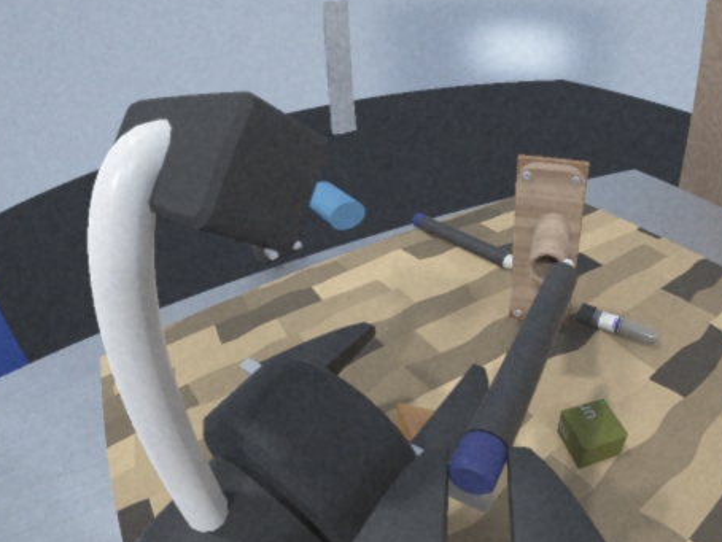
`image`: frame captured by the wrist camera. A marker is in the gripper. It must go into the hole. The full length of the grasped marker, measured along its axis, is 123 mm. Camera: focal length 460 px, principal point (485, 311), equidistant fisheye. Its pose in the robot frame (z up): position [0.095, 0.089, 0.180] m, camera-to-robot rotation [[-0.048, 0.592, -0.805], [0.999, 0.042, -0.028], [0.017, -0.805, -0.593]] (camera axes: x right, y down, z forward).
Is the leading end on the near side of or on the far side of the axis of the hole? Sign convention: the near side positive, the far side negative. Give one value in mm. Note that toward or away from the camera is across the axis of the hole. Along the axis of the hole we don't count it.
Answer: 8
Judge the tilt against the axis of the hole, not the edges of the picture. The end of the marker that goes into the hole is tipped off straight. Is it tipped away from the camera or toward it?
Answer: away
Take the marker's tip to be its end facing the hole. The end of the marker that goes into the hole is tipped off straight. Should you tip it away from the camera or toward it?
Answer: toward
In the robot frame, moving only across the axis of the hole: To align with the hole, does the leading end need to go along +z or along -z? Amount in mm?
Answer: 8 mm -z
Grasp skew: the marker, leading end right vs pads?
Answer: Yes
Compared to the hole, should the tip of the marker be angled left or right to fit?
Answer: Left.
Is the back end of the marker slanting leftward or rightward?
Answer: It slants leftward.
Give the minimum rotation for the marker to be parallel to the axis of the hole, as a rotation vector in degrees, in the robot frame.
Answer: [0, 1, 9]
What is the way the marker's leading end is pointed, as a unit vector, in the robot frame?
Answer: [-0.95, 0.30, -0.03]
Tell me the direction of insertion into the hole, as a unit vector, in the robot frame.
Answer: [-0.99, 0.14, 0.00]
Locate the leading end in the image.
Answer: (570, 259)
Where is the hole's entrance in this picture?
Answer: (547, 268)
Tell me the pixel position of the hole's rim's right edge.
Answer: (561, 270)
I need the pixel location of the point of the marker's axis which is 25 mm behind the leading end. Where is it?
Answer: (558, 286)
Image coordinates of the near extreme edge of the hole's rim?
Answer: (548, 256)
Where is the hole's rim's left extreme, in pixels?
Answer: (532, 267)
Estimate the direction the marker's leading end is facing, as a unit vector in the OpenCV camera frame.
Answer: [0.34, -0.53, 0.77]
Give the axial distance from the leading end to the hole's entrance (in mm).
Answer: 2
